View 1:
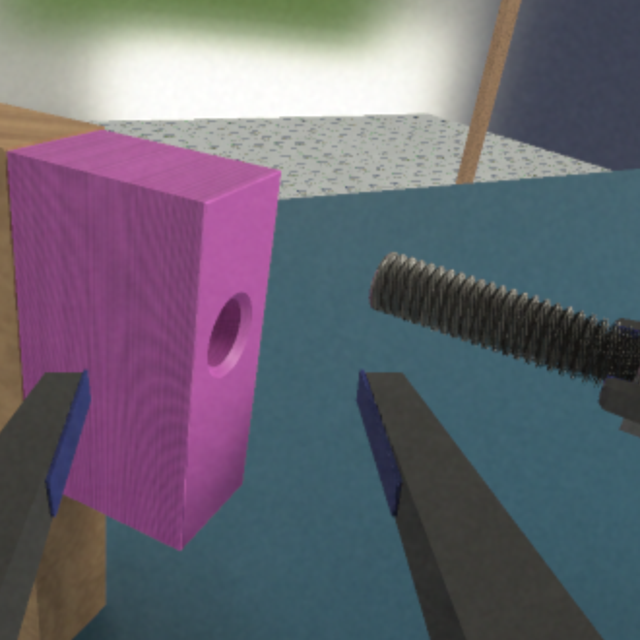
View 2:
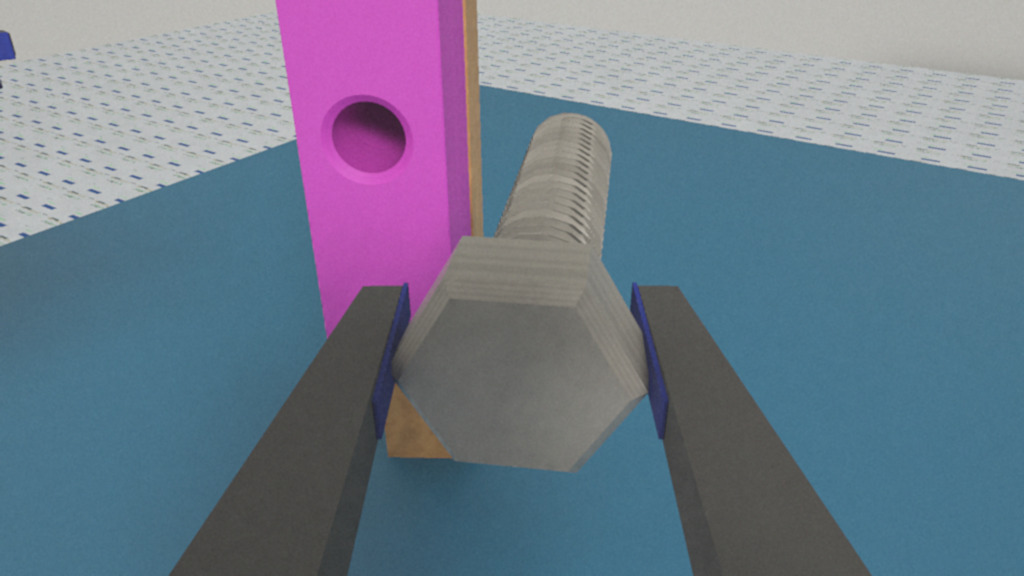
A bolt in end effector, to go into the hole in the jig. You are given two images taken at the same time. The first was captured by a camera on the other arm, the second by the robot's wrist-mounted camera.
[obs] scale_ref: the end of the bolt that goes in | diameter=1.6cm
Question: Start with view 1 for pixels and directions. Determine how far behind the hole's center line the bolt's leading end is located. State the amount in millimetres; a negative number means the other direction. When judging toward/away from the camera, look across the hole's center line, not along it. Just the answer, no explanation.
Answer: 36.9
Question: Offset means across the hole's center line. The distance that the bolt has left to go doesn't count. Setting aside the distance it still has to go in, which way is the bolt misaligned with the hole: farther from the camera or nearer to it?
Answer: Farther
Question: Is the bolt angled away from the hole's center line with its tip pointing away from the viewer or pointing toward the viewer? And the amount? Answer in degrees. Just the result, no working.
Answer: away, 6°
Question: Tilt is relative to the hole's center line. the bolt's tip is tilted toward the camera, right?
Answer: no
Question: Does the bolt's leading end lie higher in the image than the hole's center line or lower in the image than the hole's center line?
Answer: higher
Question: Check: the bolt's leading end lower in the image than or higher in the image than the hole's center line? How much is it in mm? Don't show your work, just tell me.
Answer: higher, 23.1 mm
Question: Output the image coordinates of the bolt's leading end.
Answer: (382, 280)
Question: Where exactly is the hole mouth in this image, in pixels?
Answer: (230, 335)
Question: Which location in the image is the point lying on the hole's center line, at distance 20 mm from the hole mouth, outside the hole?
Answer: (311, 362)
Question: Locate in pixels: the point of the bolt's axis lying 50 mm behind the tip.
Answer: (584, 347)
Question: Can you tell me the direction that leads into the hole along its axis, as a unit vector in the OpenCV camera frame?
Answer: [-0.86, -0.32, 0.39]
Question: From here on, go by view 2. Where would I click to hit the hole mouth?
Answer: (367, 141)
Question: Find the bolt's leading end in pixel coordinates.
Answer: (570, 152)
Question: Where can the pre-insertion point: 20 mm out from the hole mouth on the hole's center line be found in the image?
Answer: (346, 174)
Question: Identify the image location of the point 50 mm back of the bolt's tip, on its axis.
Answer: (539, 280)
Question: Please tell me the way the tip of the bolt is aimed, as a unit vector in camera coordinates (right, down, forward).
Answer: [0.14, -0.51, 0.85]
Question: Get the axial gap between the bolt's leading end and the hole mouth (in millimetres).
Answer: 20.1 mm
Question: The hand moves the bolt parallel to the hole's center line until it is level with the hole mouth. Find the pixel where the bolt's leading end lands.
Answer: (567, 120)
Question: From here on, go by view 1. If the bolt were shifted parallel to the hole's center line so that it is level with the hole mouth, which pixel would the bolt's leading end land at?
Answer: (311, 260)
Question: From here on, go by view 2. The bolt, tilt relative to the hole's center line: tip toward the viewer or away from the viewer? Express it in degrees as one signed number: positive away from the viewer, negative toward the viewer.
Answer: -2
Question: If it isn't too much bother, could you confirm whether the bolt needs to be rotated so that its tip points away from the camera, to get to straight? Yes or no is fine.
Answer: Yes
